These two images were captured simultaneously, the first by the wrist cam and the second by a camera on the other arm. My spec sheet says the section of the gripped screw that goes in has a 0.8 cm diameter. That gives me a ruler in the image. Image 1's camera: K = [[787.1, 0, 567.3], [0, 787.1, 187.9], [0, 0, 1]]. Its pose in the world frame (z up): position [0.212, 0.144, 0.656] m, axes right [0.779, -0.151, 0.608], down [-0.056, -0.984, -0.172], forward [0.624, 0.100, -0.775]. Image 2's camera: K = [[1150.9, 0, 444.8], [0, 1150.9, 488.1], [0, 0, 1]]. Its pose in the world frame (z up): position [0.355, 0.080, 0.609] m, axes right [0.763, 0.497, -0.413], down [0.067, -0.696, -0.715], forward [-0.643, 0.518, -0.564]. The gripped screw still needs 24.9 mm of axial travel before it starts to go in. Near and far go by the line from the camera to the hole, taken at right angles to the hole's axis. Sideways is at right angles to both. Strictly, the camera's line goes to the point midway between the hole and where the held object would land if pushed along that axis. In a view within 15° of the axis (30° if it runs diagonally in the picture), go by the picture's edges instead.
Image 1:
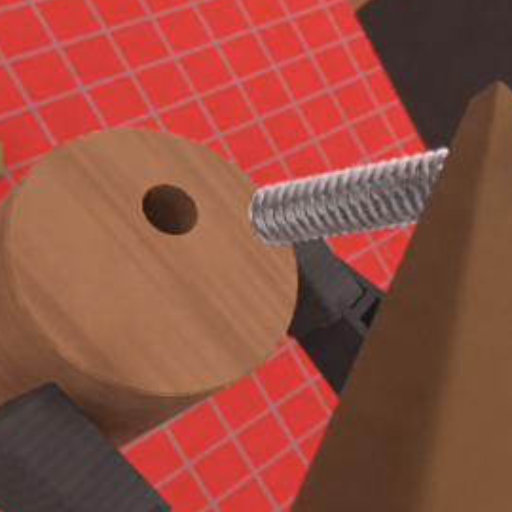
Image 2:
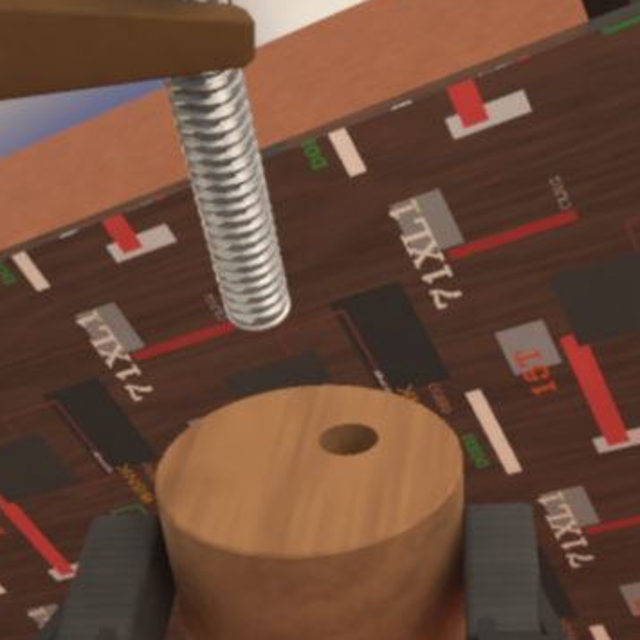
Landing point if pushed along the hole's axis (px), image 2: (281, 476)
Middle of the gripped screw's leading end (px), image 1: (269, 215)
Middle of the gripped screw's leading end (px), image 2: (258, 309)
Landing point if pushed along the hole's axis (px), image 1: (174, 286)
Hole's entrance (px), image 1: (170, 209)
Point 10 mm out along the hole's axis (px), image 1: (205, 180)
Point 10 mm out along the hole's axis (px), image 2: (342, 377)
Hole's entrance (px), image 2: (348, 439)
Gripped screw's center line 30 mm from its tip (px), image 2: (209, 99)
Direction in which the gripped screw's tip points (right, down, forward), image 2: [0.04, 0.59, 0.81]
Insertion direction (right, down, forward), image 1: [-0.75, 0.43, 0.51]
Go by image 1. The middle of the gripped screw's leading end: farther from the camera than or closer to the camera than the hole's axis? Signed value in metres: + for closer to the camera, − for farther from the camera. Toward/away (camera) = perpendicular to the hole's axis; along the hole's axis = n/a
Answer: 0.0086
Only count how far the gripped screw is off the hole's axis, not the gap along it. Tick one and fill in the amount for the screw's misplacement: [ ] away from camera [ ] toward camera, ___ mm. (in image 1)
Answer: Toward camera, 8.6 mm
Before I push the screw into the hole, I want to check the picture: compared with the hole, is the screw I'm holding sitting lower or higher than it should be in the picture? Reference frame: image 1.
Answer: lower
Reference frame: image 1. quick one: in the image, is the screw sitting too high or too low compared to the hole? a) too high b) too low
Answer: b
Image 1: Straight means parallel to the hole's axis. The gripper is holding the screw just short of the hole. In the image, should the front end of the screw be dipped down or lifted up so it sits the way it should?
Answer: down
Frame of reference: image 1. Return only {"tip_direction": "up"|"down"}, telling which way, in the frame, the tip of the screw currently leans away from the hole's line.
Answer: {"tip_direction": "up"}
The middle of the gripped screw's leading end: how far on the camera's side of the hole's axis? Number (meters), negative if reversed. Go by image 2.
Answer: 0.0077
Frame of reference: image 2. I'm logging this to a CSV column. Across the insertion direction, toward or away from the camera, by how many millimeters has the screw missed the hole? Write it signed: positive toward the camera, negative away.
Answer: 7.7
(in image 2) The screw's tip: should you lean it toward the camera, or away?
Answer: toward
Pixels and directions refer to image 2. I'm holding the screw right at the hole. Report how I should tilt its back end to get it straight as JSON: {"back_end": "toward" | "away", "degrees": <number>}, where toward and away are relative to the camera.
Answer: {"back_end": "away", "degrees": 19}
